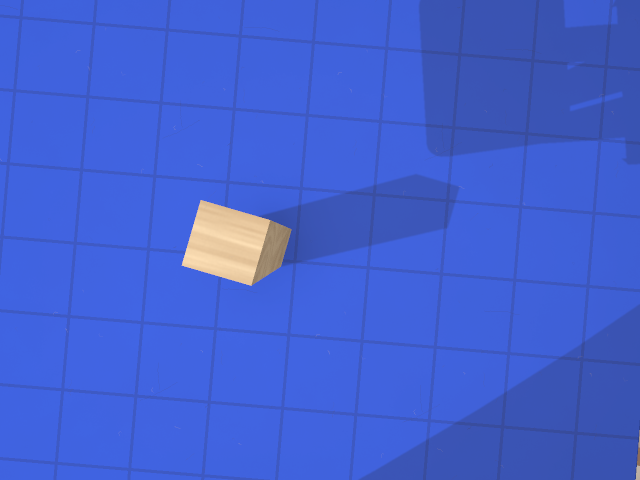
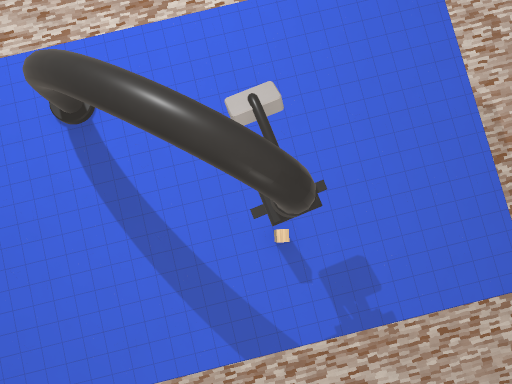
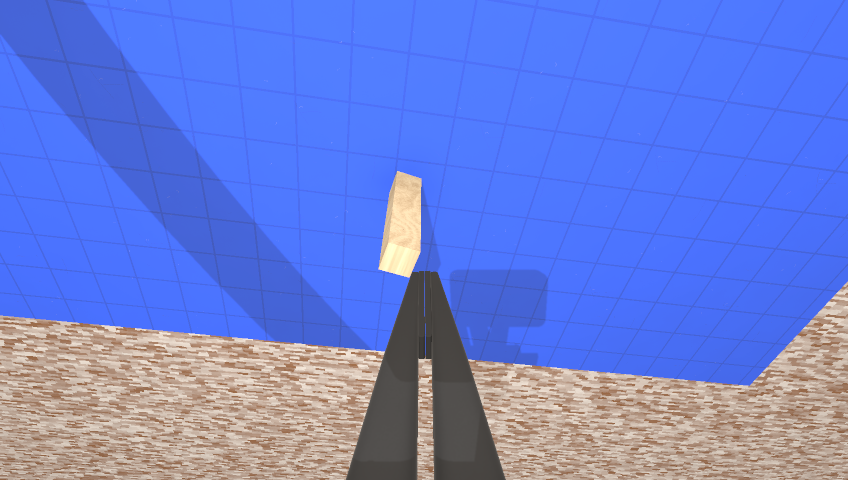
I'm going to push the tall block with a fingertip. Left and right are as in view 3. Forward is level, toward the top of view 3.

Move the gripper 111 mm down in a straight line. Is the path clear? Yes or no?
Yes
